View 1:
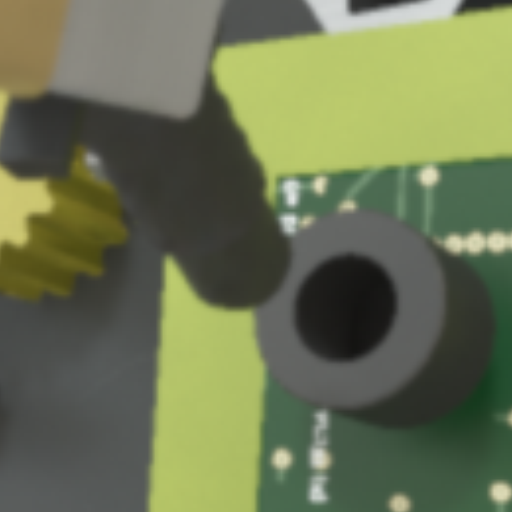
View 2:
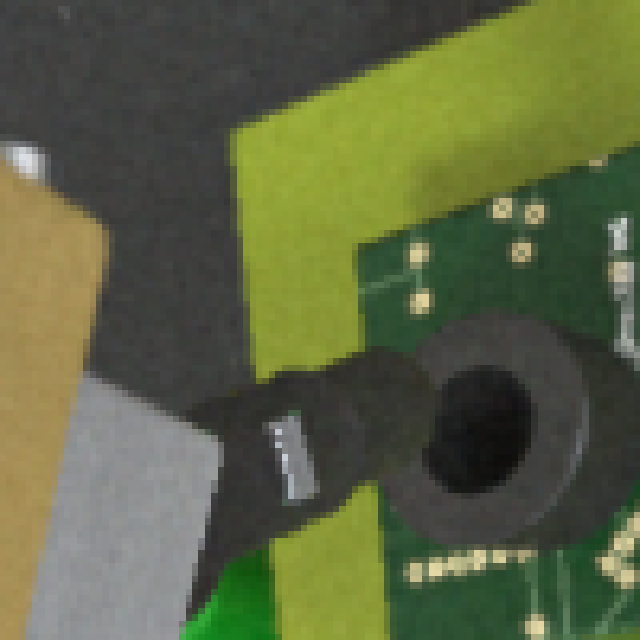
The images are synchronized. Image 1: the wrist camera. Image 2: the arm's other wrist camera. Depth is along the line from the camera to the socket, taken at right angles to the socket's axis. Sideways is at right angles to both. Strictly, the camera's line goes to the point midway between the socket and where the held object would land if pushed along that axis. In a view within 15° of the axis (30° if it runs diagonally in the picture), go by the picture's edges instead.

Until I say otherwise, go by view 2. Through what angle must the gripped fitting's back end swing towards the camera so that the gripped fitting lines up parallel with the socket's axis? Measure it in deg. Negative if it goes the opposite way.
0

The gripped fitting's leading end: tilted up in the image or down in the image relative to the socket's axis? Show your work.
Leading end at (396, 402)
20 mm back along its center line: (264, 462)
If it were straight, that would be at (277, 378)
The difference has a component of 84.5 px down in the image
At about 12.86 px/mm, that's 84.5 / 12.86 = 6.6 mm
Its back end leans asin(6.6 / 20) = 19° that way, so its leading end points up in the image
Answer: Up

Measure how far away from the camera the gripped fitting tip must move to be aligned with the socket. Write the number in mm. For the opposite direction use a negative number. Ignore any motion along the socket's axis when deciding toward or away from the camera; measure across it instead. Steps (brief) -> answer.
View 2: leading end at (396, 402), socket at (475, 430)
View 1: leading end at (246, 274), socket at (344, 307)
Let g be the gap along the axis, d the offset away from view 2's camera, and s the offset downward in view 2
s ≈ -1.1 mm
In view 2 it looks 7.4 mm out along the axis: 0.46 g + 0.89 d + 0.01 s = 7.4
In view 1 it looks 10.1 mm out along the axis: 0.45 g - 0.89 d + 0.02 s = 10.1
Solving: g = 19.3 mm, d = -1.6 mm
Answer: +1.6

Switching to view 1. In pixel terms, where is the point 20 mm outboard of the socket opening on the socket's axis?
(261, 269)

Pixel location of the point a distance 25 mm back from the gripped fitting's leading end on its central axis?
(164, 135)

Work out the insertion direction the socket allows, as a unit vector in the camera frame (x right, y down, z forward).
[0.58, 0.15, 0.80]

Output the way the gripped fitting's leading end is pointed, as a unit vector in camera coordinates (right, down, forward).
[0.42, 0.44, 0.79]

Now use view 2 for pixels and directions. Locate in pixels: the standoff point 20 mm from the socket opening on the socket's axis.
(374, 411)

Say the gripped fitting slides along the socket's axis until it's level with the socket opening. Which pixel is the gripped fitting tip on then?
(494, 422)

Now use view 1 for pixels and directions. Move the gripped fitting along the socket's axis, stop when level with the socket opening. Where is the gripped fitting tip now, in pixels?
(327, 311)

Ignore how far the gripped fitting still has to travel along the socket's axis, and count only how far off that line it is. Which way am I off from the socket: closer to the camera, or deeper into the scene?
Deeper into the scene.

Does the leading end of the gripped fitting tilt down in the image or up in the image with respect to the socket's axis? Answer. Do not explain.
Down

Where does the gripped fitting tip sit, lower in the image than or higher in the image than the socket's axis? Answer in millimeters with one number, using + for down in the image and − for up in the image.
+1.1

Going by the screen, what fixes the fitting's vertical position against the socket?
Bring it higher
